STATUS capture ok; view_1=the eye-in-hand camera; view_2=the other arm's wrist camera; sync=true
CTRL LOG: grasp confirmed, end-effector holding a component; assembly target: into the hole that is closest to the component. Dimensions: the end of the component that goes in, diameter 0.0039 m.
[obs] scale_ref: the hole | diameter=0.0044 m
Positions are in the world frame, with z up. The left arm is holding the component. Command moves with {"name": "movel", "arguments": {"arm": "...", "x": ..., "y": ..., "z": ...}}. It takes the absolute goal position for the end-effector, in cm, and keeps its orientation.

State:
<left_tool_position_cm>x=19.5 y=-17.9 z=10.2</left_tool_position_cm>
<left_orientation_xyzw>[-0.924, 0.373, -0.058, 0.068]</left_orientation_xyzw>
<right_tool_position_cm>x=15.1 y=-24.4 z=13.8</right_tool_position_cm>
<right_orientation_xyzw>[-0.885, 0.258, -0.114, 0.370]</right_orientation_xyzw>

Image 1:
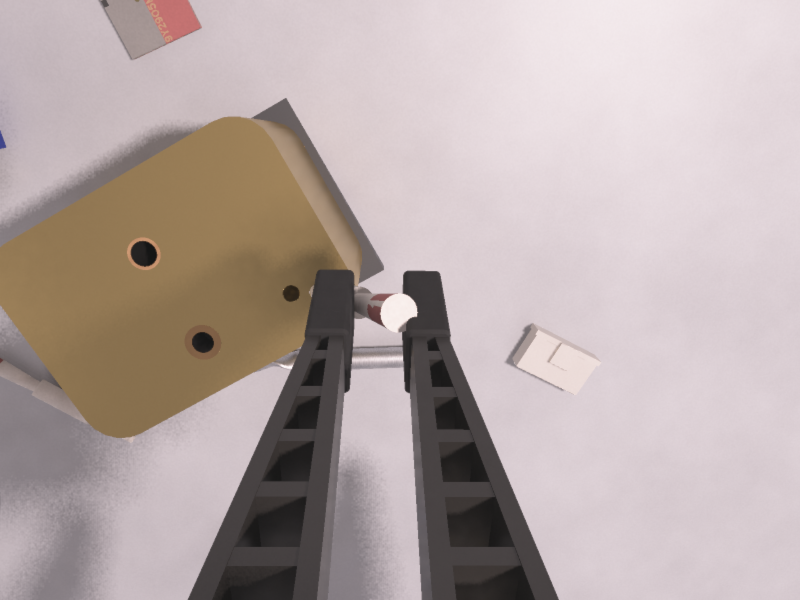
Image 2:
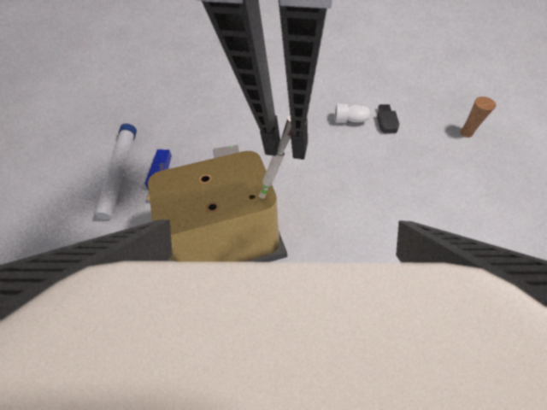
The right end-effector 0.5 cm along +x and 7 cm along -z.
{"name": "movel", "arguments": {"arm": "right", "x": 15.6, "y": -24.4, "z": 6.8}}
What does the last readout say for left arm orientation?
[-0.924, 0.373, -0.058, 0.068]
